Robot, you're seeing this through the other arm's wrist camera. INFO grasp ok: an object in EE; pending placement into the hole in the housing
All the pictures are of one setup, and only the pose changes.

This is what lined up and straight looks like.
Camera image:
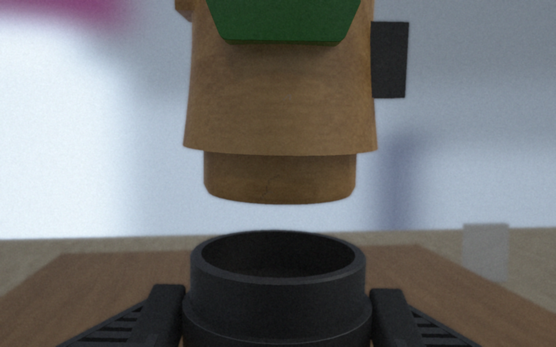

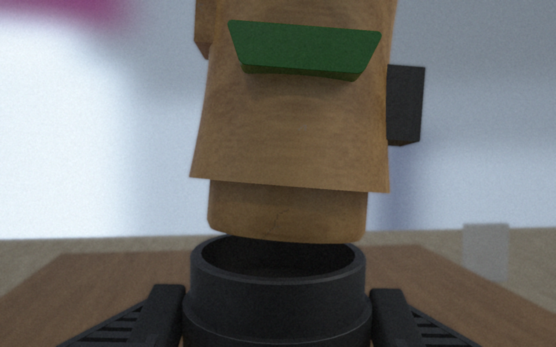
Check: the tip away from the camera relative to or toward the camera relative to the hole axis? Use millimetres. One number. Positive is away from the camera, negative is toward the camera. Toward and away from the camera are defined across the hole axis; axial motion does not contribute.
-5

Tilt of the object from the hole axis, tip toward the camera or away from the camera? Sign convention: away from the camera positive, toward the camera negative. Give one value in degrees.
-9
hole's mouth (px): [278, 251]
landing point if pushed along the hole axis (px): [284, 259]

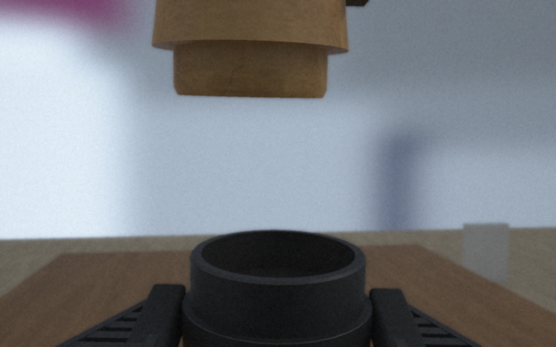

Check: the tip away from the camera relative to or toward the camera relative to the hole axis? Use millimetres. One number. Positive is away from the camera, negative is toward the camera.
2

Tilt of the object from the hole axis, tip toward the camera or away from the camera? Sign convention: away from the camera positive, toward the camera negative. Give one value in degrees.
2
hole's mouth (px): [278, 251]
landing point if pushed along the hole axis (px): [249, 247]

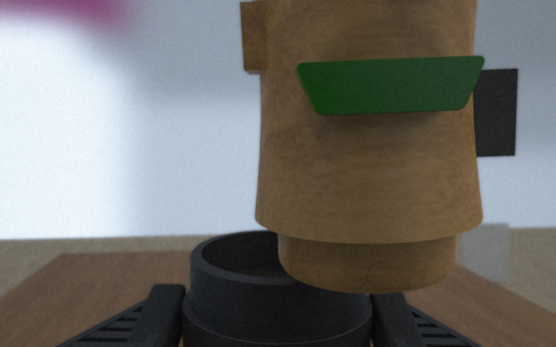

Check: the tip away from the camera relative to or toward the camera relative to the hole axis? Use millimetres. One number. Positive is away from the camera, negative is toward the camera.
-11

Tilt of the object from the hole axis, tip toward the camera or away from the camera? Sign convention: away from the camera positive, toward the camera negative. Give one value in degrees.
1
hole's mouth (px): [278, 251]
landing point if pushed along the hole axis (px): [364, 275]

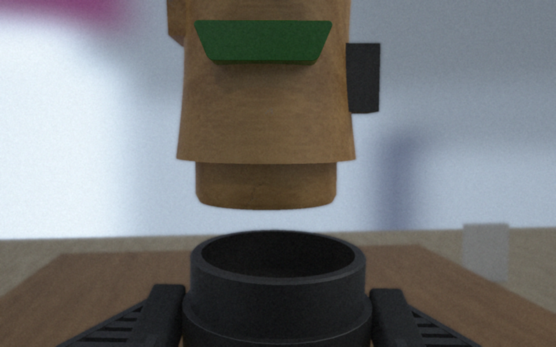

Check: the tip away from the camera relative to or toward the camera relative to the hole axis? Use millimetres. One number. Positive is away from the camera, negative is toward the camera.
6

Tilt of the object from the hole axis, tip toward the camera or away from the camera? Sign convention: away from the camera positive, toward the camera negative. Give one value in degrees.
-3
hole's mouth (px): [278, 251]
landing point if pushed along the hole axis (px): [265, 241]

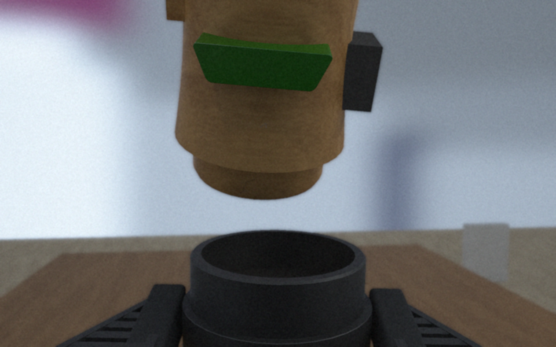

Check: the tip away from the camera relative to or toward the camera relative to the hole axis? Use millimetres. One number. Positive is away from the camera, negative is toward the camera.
16

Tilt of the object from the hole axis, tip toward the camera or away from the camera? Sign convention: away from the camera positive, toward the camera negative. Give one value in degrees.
20
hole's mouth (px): [278, 251]
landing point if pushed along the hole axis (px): [257, 229]

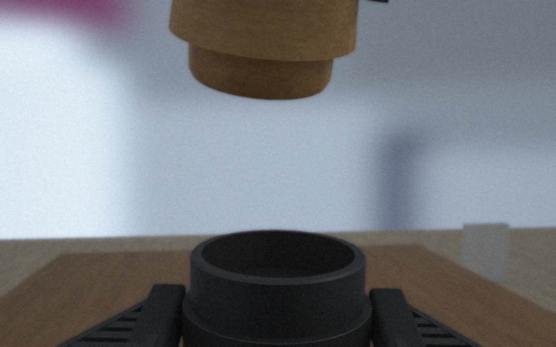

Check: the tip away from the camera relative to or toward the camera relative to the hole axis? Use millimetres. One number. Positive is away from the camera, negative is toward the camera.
9

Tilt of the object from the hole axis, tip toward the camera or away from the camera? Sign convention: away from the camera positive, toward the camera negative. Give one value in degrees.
21
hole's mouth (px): [278, 251]
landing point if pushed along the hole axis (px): [257, 237]

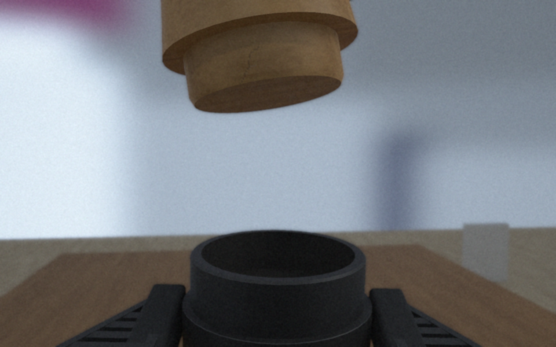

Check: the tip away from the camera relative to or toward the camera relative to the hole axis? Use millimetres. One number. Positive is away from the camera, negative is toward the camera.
-1

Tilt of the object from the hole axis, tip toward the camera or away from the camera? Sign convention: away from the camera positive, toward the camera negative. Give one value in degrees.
-11
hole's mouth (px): [278, 251]
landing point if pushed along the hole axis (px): [265, 251]
